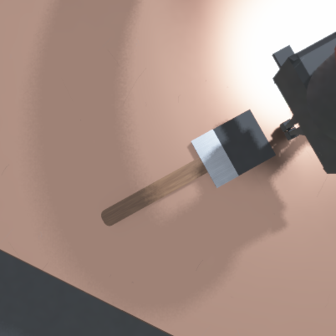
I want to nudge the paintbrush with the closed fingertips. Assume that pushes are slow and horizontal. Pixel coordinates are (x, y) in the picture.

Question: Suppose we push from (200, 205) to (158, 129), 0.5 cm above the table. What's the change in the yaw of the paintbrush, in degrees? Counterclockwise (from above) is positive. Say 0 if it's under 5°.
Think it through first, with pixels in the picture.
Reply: In the picture, it goes mostly up.
The center of mass is at (203, 164).
The push's line passes left of the center of mass.
Pushing up, left of the center of mass, turns it clockwise.
Answer: -46
